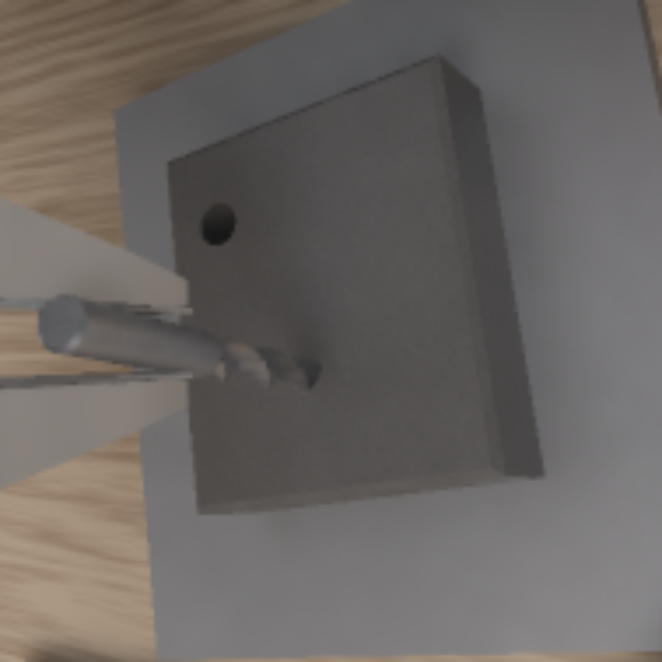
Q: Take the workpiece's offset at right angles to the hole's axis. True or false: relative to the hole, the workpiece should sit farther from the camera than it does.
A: True
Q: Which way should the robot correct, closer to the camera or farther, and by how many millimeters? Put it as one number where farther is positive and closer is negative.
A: +24 mm
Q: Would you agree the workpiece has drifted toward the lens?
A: Yes
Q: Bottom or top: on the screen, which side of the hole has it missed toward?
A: bottom
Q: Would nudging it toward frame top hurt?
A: No
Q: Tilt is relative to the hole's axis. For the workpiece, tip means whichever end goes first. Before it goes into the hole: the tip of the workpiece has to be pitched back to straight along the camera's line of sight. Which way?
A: Toward the lens
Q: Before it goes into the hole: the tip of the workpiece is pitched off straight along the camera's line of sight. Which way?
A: Away from the lens
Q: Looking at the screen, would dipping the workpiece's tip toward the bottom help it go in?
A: No
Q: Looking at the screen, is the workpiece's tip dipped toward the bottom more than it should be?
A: Yes
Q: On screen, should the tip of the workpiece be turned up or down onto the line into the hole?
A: up
